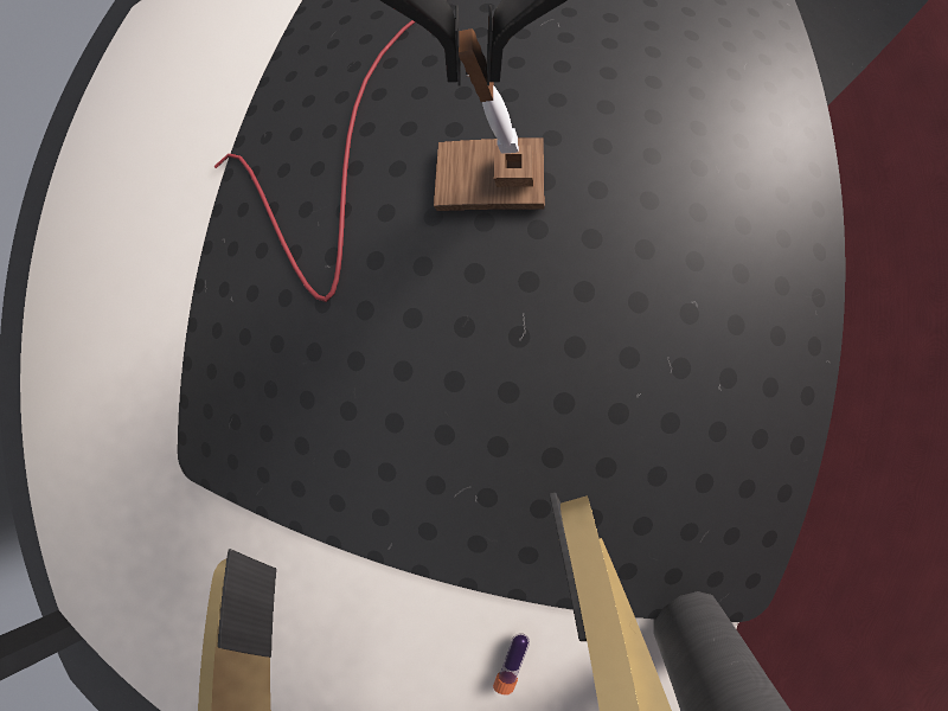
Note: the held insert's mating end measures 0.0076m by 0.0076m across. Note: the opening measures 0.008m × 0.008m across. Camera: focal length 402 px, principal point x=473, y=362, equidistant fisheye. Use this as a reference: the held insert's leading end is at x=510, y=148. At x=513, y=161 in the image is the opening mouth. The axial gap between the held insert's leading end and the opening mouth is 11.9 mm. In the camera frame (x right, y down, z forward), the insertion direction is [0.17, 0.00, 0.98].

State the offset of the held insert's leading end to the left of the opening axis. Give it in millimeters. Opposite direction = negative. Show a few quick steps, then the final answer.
Leading end at x=510, y=148, opening at x=513, y=161
Gap along the axis ≈ 11.9 mm
Pushed straight in, it lands at x=513, y=161
Its miss has a component of 0.3 px to the left
Scale that way ≈ 2.11 px/mm
Offset = 0.3 / 2.11 = 0.1 mm
Answer: +0.1
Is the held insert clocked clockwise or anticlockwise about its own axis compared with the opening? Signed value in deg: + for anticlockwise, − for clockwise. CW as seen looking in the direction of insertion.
+2
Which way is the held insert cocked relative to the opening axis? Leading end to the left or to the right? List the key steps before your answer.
Leading end at x=510, y=148
50 mm back along its center line: x=483, y=80
If it were straight, that would be at x=496, y=79
The difference has a component of 13.7 px to the left
At about 2.95 px/mm, that's 13.7 / 2.95 = 4.6 mm
Its tail end leans asin(4.6 / 50) = 5° that way, so its leading end points to the right
Answer: Right
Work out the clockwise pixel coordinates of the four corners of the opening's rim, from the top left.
x=505, y=154, x=521, y=153, x=521, y=168, x=504, y=168
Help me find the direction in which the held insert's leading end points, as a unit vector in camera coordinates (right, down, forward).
[0.27, 0.00, 0.96]
